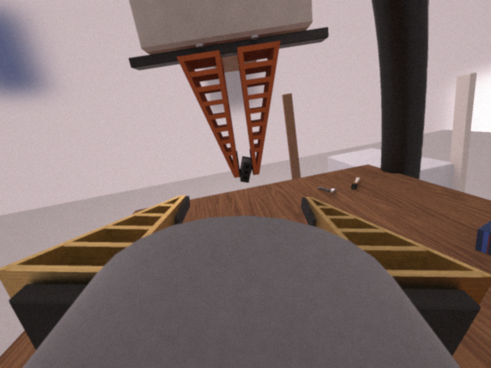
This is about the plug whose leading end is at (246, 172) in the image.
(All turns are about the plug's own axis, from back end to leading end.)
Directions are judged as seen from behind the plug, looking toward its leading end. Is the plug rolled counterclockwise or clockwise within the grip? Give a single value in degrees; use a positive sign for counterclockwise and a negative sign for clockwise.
17.8
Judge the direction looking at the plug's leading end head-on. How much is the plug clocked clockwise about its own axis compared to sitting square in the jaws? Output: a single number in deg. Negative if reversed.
17.8
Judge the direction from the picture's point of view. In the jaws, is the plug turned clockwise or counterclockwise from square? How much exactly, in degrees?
17.8° clockwise
